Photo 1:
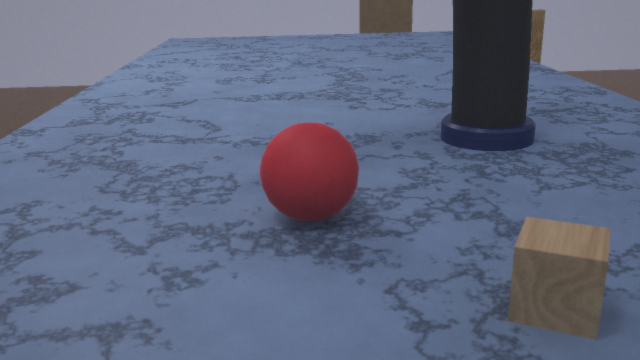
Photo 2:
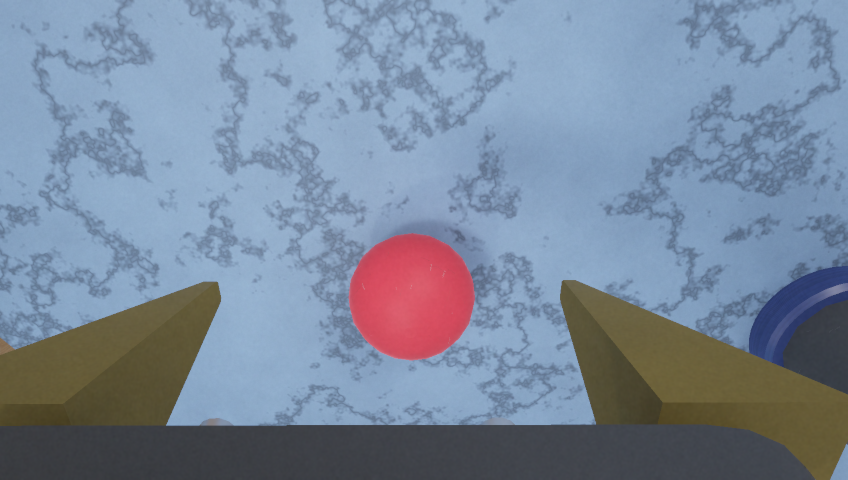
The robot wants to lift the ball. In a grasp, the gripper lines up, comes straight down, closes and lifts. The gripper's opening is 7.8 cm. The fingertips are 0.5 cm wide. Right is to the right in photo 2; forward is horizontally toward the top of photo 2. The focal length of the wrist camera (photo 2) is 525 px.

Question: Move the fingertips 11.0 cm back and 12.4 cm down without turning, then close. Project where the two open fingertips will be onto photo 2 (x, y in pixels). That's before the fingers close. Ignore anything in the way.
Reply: (336, 347) and (483, 347)

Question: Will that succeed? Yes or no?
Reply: No

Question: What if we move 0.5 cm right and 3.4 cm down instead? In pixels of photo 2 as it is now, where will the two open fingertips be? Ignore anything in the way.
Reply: (278, 229) and (550, 228)

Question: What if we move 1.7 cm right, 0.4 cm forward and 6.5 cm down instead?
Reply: (337, 181) and (568, 179)

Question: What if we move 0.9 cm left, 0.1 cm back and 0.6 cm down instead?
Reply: (193, 282) and (518, 281)

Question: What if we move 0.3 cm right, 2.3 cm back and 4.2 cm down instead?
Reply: (287, 282) and (531, 281)
